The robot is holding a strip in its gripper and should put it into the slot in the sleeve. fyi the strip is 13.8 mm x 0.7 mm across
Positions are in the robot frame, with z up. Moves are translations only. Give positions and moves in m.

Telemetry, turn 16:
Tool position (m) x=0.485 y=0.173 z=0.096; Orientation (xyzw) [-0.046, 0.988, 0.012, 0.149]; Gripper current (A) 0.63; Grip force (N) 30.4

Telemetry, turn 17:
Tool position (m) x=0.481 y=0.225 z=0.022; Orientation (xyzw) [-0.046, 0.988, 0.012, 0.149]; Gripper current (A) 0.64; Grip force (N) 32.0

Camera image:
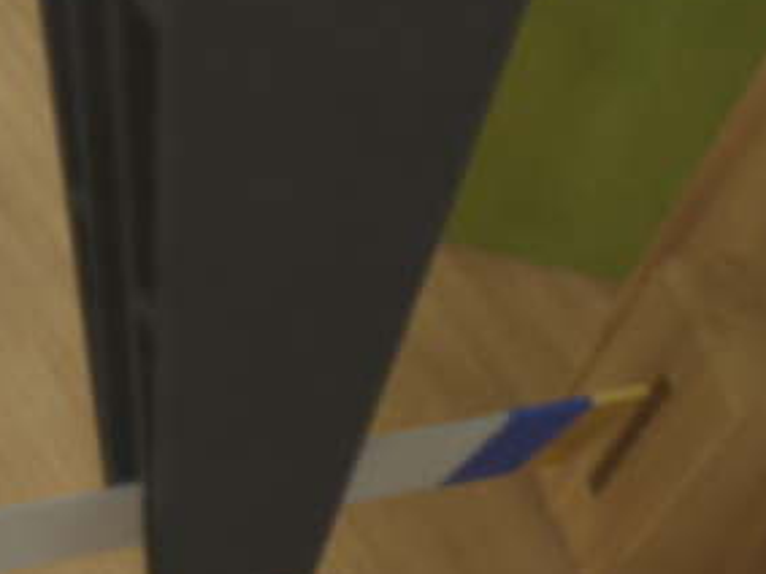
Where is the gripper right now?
x=0.481 y=0.225 z=0.022
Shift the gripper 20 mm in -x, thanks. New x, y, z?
x=0.461 y=0.225 z=0.022
